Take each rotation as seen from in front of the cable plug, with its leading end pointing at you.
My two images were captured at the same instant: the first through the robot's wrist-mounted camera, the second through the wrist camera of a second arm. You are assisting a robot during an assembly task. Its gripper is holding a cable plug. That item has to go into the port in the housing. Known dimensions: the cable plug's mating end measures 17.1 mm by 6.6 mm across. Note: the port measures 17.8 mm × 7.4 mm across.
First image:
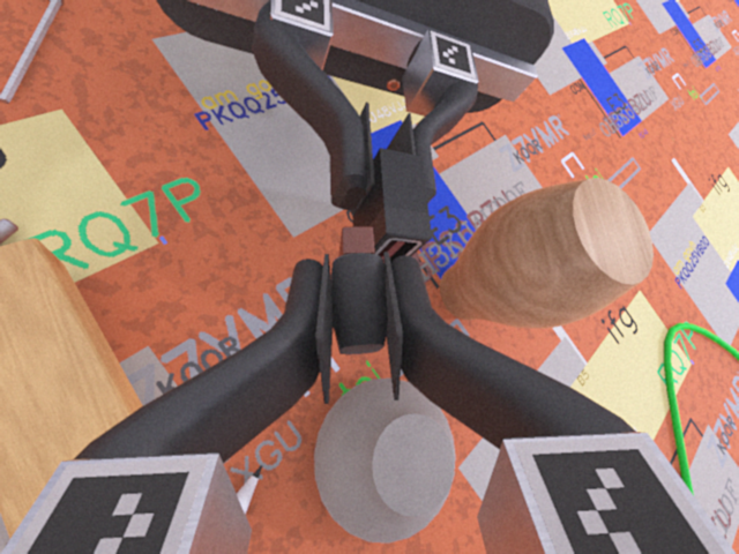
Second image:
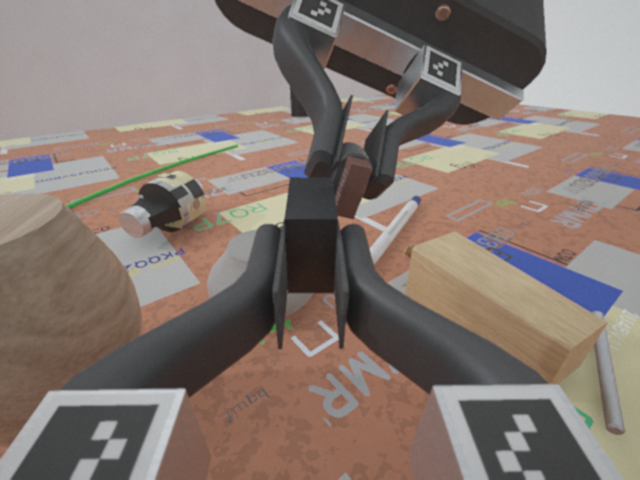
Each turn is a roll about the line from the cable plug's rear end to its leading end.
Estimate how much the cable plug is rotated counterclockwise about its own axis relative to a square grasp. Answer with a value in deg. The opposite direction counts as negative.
5.9
